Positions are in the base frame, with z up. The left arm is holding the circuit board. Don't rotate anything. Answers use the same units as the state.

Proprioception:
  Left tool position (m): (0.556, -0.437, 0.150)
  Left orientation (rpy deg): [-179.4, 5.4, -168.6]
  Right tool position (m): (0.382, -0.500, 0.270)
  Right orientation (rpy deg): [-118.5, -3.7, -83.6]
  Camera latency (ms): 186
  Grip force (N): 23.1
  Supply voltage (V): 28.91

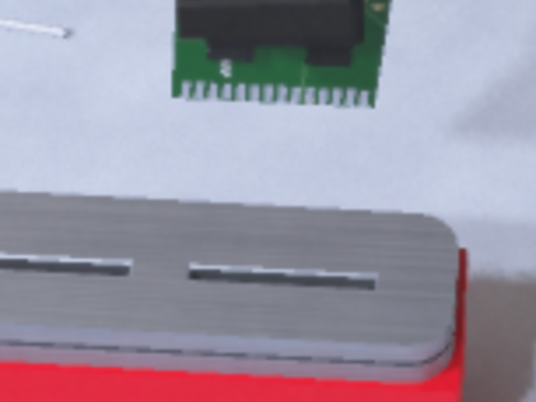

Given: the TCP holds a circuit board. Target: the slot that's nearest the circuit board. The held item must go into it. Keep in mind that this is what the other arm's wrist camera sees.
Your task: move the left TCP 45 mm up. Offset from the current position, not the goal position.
(0.000, 0.000, 0.045)
